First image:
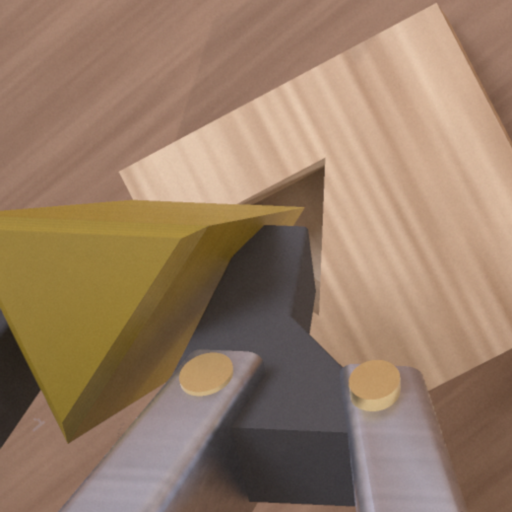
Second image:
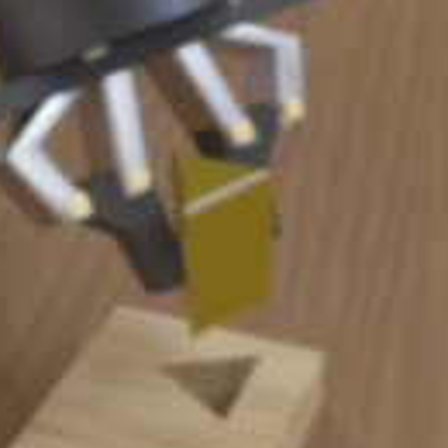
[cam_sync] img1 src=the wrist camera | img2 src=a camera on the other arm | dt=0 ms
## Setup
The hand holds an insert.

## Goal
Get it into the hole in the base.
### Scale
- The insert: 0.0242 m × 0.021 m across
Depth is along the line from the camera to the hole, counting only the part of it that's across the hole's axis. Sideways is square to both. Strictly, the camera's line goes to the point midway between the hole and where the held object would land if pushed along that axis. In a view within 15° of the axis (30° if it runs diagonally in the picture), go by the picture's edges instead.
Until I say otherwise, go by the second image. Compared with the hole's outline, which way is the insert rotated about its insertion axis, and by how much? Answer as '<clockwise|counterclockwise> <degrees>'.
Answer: clockwise 29.9
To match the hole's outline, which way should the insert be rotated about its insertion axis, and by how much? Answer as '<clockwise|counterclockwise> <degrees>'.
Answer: counterclockwise 29.9
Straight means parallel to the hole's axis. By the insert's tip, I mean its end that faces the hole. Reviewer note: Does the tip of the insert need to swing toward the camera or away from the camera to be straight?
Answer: The tip needs to swing 3.4° toward the camera.
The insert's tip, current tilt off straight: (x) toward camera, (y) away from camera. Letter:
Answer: y
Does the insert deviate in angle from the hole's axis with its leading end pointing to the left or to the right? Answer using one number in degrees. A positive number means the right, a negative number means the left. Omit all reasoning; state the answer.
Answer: -0.1
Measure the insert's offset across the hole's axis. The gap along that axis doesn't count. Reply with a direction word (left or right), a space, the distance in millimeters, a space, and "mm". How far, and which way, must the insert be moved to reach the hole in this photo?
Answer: left 0.6 mm
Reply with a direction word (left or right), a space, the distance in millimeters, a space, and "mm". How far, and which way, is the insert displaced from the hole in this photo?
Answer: right 0.6 mm
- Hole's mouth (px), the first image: [277, 234]
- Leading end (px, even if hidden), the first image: [219, 252]
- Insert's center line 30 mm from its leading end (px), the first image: [108, 284]
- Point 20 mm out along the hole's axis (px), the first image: [231, 252]
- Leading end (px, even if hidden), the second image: [213, 306]
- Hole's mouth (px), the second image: [214, 380]
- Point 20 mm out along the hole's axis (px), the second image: [211, 316]
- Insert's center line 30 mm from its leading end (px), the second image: [209, 202]
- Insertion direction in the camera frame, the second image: [-0.02, 0.76, 0.65]
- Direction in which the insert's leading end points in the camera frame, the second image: [-0.03, 0.72, 0.70]
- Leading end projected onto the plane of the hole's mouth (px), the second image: [217, 380]
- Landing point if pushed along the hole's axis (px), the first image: [274, 231]
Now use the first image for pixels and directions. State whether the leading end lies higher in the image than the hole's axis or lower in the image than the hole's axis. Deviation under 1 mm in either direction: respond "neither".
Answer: neither
